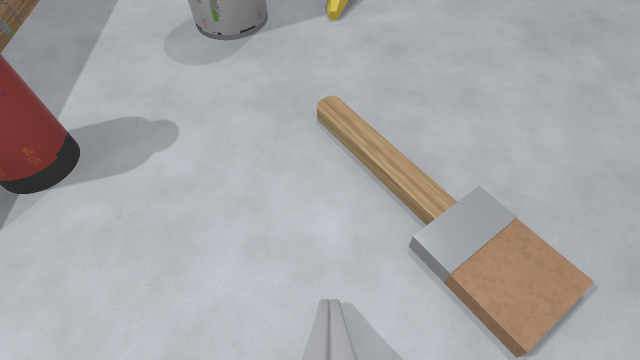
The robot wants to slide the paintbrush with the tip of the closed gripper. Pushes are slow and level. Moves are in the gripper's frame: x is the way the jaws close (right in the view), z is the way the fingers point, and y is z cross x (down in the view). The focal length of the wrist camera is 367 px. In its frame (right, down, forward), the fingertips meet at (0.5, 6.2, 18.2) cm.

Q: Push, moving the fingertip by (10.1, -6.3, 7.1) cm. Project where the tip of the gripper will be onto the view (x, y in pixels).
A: (489, 154)

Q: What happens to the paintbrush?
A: It slides, and turns clockwise by about 40° (seen from above).
